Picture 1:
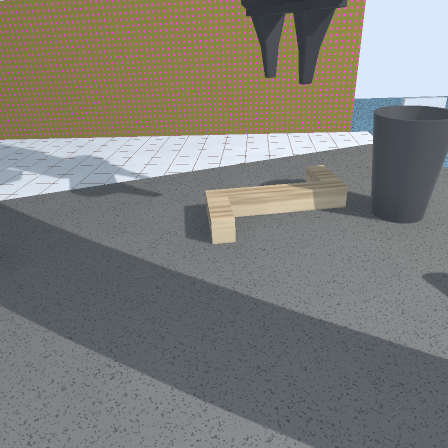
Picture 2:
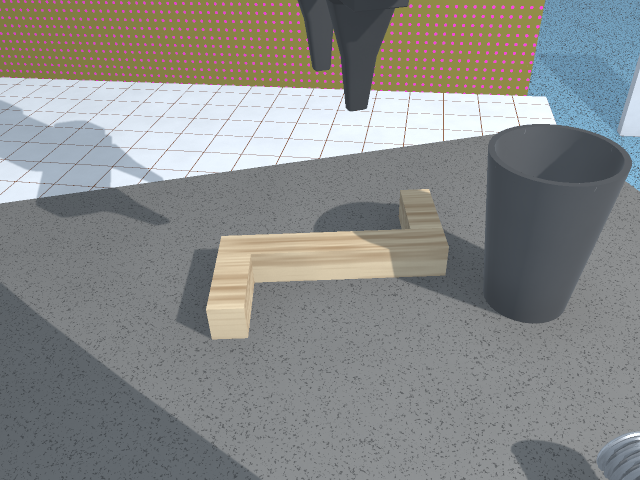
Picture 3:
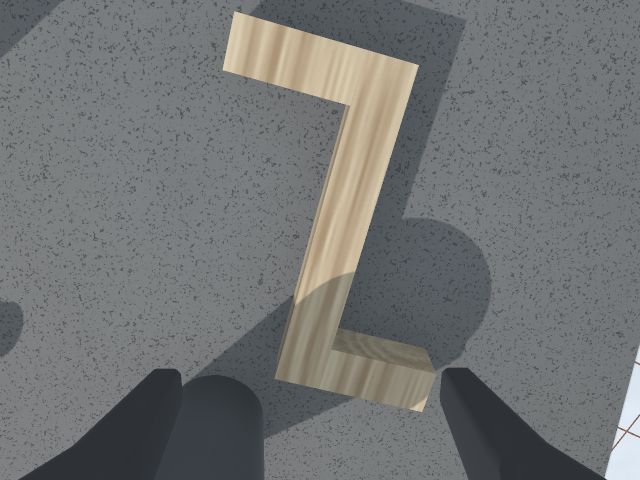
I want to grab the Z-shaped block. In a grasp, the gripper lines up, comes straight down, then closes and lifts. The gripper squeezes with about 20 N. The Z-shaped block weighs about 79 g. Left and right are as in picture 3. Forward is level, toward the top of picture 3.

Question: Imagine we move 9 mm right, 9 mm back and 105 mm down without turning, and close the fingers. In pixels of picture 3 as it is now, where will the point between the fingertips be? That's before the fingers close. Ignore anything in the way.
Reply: [333, 262]

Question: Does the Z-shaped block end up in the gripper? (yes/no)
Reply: no

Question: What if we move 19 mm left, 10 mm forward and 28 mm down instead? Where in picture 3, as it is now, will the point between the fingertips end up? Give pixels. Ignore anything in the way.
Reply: [238, 290]

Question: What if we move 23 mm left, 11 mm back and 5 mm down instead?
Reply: [211, 415]
